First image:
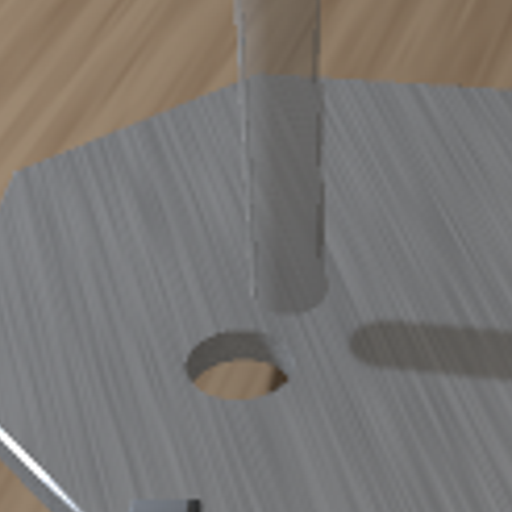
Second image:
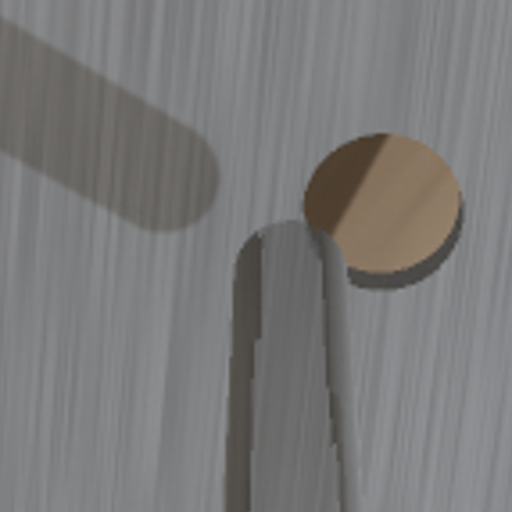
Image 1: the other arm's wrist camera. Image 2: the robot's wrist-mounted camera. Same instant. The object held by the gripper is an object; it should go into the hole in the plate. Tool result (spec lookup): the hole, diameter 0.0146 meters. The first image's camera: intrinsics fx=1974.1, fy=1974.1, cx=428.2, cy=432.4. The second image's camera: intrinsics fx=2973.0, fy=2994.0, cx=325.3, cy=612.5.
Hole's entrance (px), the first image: (240, 364)
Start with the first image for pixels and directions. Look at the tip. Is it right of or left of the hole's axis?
Right
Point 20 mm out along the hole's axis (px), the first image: (233, 242)
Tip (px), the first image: (288, 291)
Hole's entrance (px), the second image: (382, 213)
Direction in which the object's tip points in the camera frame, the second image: [-0.01, -0.41, 0.91]
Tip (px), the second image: (290, 275)
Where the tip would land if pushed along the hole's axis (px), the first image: (289, 334)
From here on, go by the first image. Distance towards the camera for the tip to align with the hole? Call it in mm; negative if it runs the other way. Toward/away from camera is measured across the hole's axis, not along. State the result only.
+5.8
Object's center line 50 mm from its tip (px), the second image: (293, 490)
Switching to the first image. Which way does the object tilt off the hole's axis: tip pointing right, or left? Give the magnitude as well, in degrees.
0°
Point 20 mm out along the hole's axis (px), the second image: (390, 283)
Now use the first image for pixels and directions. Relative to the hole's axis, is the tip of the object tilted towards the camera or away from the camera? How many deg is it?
0°
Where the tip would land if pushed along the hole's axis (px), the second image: (290, 250)
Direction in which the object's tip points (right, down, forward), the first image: [-0.02, 0.75, 0.67]
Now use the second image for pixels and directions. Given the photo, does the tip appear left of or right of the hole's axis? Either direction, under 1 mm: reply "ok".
Left
